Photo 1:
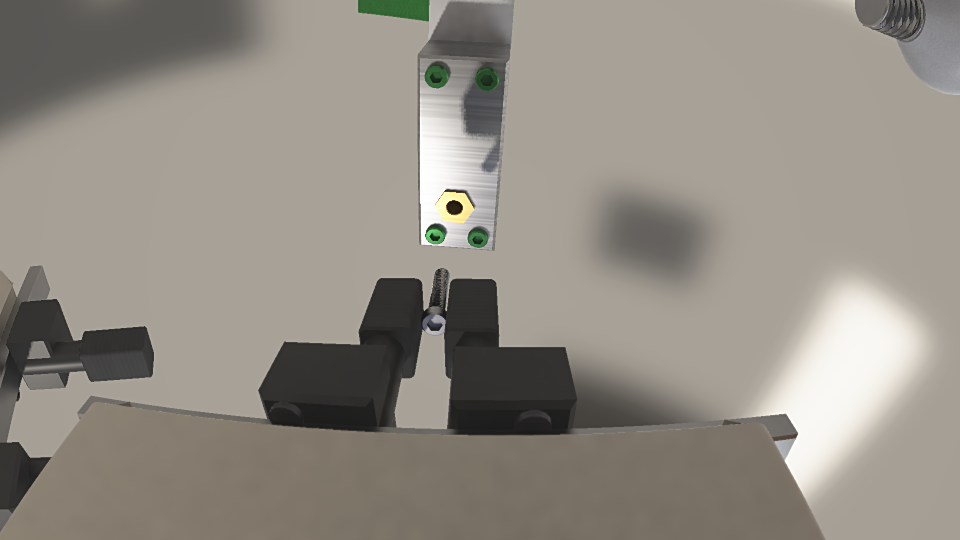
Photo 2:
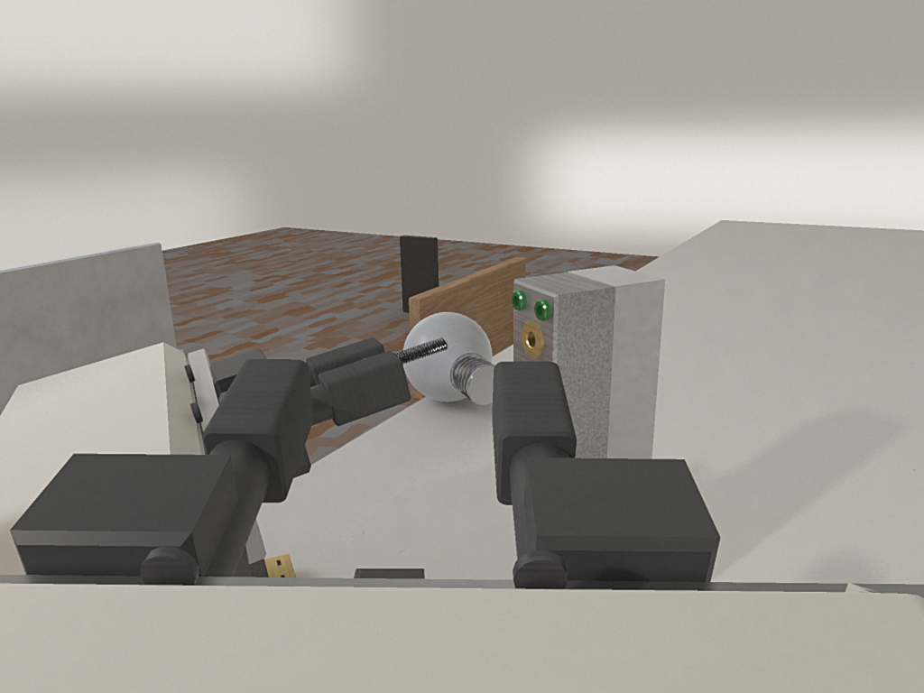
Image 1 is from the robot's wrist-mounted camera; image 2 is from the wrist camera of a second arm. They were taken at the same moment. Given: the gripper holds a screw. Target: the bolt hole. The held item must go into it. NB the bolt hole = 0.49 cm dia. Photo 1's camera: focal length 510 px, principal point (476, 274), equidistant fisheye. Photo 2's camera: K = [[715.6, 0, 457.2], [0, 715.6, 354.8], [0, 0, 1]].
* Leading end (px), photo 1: (442, 274)
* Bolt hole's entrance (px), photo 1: (454, 207)
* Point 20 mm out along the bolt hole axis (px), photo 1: (446, 245)
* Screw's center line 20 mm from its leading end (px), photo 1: (436, 315)
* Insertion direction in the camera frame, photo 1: [0.07, -0.61, 0.79]
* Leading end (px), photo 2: (445, 343)
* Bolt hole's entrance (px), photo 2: (530, 339)
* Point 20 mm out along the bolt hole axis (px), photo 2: (471, 349)
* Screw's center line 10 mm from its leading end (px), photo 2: (413, 354)
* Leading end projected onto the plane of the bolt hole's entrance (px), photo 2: (531, 329)
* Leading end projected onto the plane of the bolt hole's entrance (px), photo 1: (454, 217)

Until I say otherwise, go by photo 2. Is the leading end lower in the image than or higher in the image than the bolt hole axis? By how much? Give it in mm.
Higher, 3 mm

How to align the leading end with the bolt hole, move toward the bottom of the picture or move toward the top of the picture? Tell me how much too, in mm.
Down, 3 mm

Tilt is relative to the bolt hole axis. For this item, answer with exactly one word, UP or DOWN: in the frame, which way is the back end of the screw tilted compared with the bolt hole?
DOWN

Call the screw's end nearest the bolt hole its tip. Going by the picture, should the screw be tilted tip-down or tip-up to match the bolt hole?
tip-down

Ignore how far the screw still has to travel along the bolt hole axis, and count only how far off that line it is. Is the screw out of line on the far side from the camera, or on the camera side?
On the camera side, 1 mm.

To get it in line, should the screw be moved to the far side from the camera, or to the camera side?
To the far side from the camera, 1 mm.

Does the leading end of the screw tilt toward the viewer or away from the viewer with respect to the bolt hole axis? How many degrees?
Toward, 6 deg

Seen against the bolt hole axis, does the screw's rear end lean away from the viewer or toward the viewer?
Away

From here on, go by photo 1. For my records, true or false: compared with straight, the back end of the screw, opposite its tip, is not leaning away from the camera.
True
